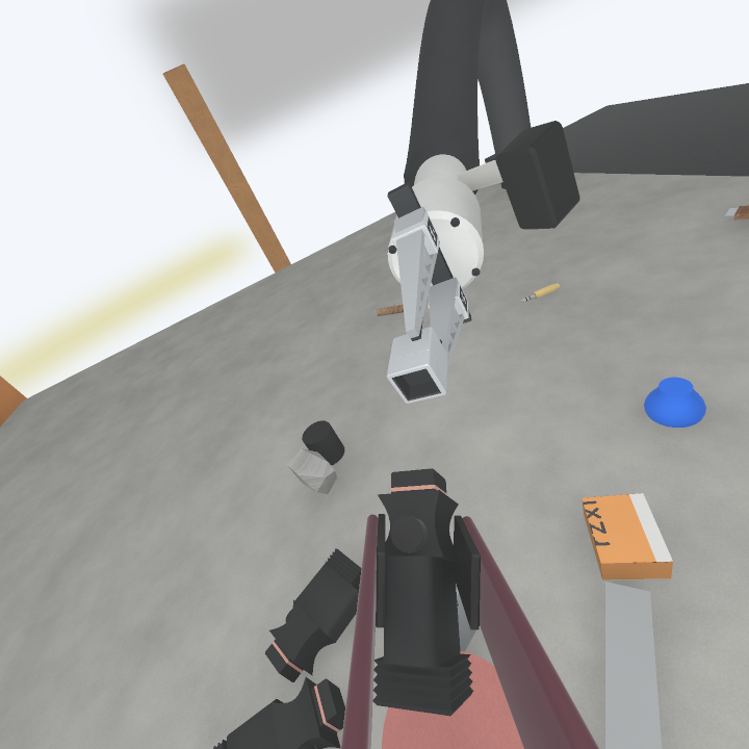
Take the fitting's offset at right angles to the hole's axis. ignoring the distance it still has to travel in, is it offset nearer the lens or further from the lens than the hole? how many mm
nearer the lens, 4.4 mm
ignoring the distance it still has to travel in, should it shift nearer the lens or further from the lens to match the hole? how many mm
further from the lens, 4.4 mm
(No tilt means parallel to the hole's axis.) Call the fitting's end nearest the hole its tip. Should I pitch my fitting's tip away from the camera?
Yes.
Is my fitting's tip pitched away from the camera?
No.
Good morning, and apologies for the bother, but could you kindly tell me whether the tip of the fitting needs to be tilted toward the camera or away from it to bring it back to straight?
Away
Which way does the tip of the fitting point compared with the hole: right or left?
Left
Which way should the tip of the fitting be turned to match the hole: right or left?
Right
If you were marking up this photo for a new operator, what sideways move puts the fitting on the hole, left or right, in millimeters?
Left, 4.0 mm
